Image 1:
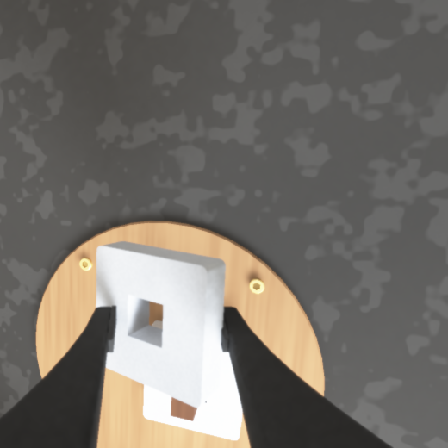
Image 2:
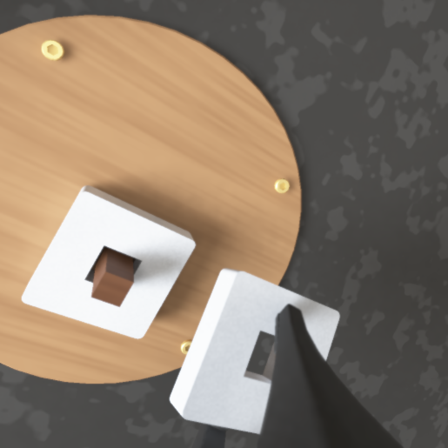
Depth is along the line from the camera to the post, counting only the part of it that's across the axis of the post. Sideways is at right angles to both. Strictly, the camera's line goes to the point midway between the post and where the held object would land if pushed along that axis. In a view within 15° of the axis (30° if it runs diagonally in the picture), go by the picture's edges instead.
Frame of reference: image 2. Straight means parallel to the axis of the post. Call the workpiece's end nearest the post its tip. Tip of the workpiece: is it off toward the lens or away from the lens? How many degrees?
Away from the lens, 13.0°
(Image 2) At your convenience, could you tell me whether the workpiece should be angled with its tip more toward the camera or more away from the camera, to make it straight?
Toward
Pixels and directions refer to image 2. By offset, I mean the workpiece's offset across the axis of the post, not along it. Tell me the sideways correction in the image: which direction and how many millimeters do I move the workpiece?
Left, 31.3 mm
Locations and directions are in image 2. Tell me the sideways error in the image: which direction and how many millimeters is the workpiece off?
Right, 31.3 mm
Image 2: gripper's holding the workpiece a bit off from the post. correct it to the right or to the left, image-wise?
to the left
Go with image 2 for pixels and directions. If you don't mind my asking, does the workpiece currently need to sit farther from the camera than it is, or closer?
closer
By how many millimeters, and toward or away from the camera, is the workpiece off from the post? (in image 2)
24.3 mm away from the camera.
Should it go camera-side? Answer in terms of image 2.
Yes.
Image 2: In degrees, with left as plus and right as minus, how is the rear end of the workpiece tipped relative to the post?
-14.0°
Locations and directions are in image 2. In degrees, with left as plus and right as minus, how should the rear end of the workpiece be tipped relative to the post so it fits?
+14.0°
